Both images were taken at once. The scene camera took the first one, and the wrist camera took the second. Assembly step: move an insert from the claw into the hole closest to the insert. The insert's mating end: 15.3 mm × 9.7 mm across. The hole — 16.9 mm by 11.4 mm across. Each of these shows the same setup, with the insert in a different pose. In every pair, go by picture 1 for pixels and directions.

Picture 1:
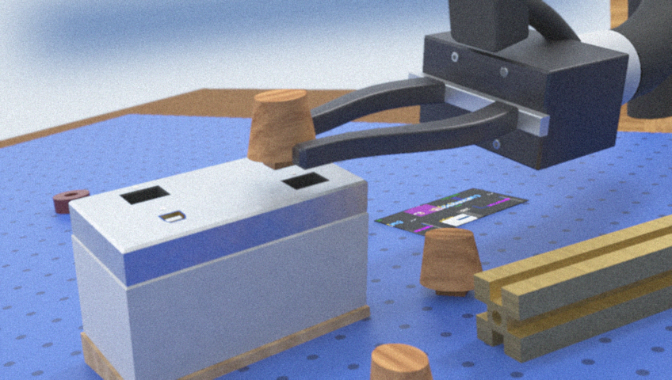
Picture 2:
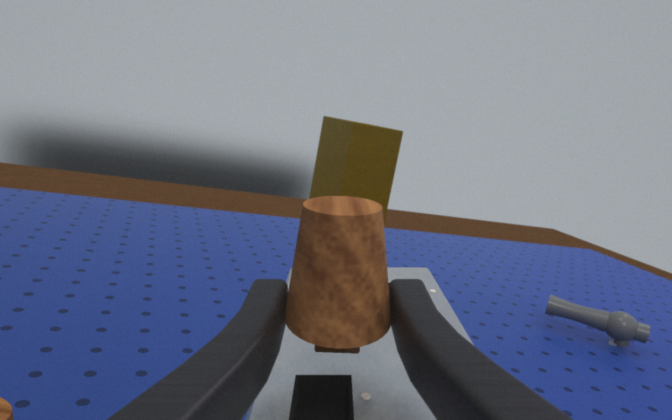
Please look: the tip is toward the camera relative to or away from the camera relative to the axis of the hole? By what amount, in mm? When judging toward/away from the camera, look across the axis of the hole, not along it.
Toward, 2.7 mm
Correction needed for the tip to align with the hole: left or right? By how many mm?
Right, 9.6 mm
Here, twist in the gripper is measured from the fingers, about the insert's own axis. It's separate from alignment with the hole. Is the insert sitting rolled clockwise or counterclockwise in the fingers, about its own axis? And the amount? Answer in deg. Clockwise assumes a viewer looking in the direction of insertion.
0°
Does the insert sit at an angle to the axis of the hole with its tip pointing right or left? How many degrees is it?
Right, 1°
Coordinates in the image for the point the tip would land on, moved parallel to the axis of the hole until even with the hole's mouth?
(283, 183)
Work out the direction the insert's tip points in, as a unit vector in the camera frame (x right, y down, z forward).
[0.01, 0.93, 0.37]

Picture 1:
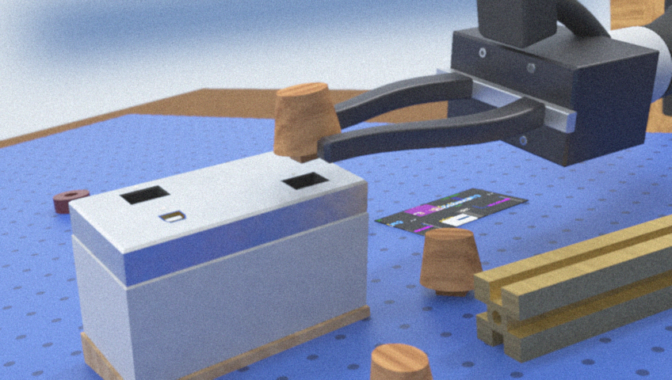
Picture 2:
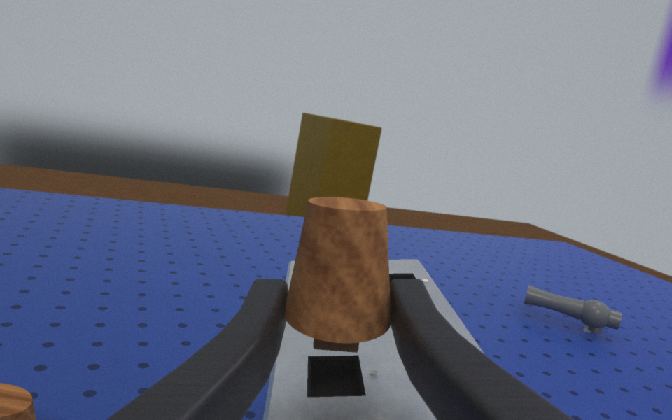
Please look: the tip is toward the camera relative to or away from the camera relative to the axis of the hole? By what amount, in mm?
Away, 1.5 mm
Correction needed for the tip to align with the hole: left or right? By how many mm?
Left, 2.1 mm
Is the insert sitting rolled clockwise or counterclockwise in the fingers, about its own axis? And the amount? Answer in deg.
0°
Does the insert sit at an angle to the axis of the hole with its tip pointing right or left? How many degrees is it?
Right, 6°
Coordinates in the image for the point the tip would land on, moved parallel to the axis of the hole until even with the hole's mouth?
(310, 179)
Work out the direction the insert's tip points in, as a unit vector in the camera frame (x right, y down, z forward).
[0.10, 0.92, 0.37]
